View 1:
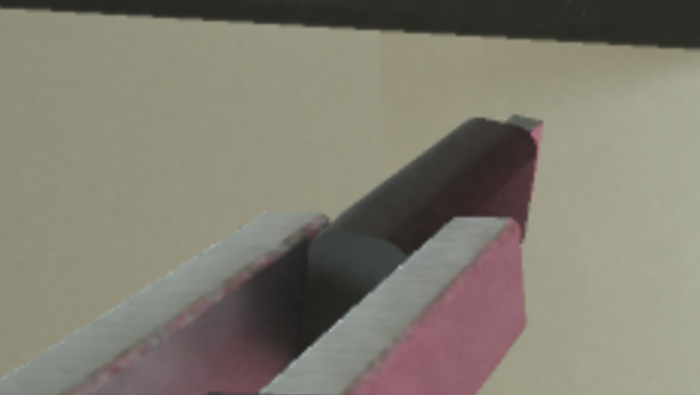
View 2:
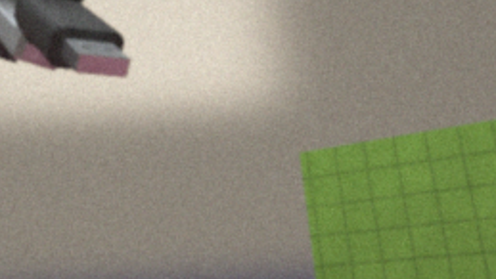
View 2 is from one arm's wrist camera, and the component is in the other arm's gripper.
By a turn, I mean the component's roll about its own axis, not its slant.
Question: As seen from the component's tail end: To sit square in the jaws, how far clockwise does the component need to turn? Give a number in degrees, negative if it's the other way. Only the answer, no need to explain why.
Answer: -12
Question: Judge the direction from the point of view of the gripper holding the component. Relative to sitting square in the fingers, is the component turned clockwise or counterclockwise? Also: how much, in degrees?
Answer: 12 deg clockwise
